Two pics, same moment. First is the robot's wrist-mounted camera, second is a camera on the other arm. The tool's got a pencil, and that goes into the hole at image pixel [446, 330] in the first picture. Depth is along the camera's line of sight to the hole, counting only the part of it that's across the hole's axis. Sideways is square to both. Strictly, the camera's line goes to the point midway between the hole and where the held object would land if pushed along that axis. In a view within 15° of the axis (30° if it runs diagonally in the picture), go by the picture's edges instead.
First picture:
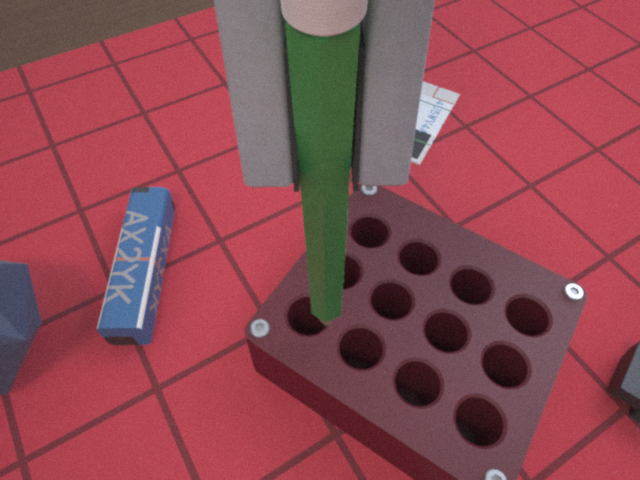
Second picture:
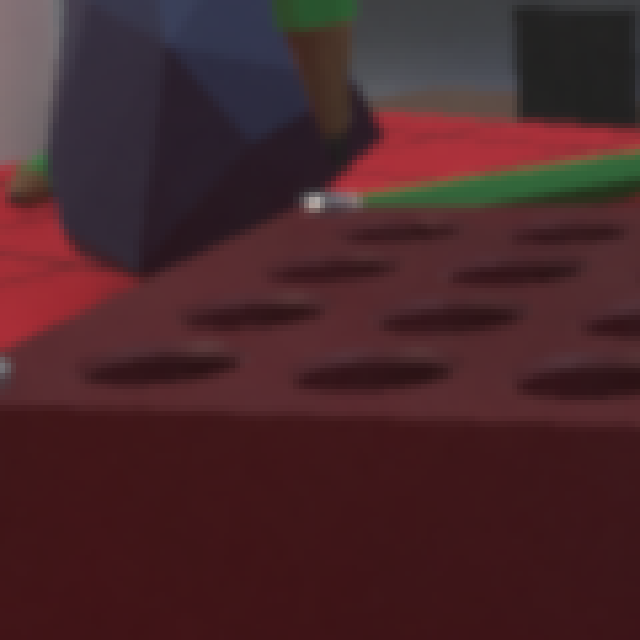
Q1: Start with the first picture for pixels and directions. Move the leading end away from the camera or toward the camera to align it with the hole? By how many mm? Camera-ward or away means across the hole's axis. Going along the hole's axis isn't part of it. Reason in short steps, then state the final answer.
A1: The first picture: leading end at x=327, y=325, hole at x=446, y=330
The second picture: leading end at x=341, y=170, hole at x=450, y=313
Let g be the gap along the axis, d the offset away from the first picture's camera, and s the offset to the right in the first picture
s ≈ -39.8 mm
In the first picture it looks -19.5 mm out along the axis: 0.47 g + 0.86 d + 0.2 s = -19.5
In the second picture it looks 18.3 mm out along the axis: 0.98 g - 0.03 d - 0.22 s = 18.3
Solving: g = 9.2 mm, d = -18.4 mm
Answer: Away, 18.4 mm
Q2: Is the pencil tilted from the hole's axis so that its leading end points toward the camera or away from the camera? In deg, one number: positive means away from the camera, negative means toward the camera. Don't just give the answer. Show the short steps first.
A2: If it were straight, the pencil would be seen about 24° from end-on
It's seen about 18° from end-on
Its back end leans 24 - 18 = 6° toward the camera, so its leading end points away from the camera
Answer: 6
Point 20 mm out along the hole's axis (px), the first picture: x=461, y=306
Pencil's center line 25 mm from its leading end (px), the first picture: x=326, y=299
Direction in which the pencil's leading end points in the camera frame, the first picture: [0.02, 0.47, 0.88]
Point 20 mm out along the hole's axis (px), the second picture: x=440, y=126
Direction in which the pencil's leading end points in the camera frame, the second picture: [0.16, 0.99, 0.01]
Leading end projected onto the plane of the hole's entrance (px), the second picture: x=345, y=244
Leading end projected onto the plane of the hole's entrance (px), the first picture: x=326, y=336
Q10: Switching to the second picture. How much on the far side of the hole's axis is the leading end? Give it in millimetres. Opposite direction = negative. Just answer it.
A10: 42.2
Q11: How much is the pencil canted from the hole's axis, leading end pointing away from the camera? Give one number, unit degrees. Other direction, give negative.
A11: -1
